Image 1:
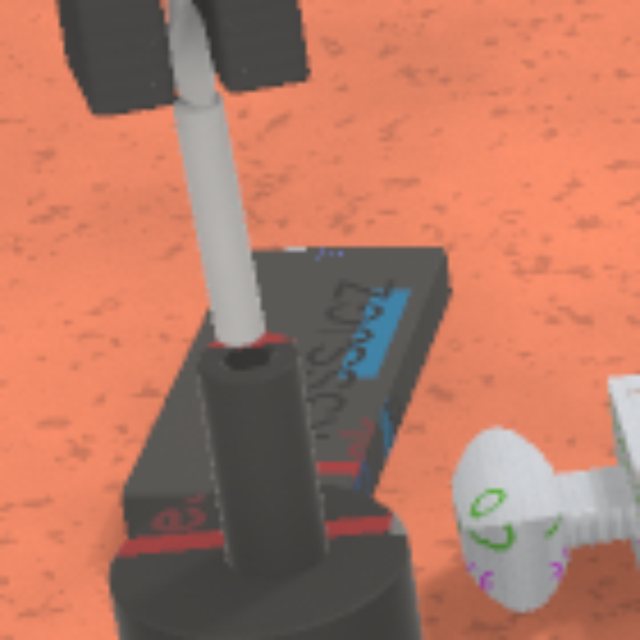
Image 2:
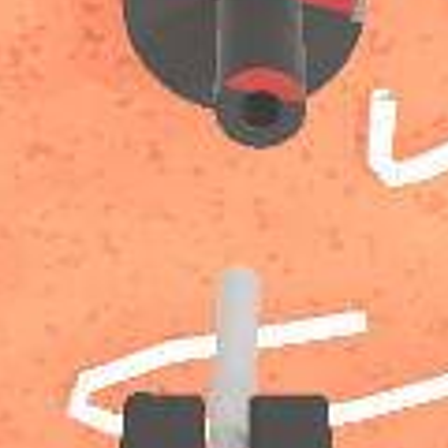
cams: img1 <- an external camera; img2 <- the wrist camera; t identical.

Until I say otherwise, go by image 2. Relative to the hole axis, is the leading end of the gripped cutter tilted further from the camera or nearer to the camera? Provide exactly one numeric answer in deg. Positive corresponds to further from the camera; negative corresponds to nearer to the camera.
-1.5
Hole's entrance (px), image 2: (260, 111)
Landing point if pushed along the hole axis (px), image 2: (240, 223)
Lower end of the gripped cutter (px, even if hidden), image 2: (239, 279)
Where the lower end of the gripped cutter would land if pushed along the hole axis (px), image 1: (256, 433)
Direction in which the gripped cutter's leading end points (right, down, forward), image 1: [0.08, 0.81, 0.58]
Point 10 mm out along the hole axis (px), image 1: (236, 285)
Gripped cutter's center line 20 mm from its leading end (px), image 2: (234, 375)
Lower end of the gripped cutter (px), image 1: (241, 336)
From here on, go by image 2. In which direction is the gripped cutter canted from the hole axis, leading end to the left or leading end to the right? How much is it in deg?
Right, 1.7 degrees
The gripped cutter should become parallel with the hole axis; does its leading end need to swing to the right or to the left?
Left
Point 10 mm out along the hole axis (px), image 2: (260, 151)
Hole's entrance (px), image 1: (247, 355)
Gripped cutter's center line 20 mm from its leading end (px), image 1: (214, 191)
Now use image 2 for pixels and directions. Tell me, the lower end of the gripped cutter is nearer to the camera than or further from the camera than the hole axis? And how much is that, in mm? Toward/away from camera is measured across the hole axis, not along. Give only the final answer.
Further, 20 mm
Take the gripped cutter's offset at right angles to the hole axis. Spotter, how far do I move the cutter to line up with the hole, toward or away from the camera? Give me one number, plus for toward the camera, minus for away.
+20 mm
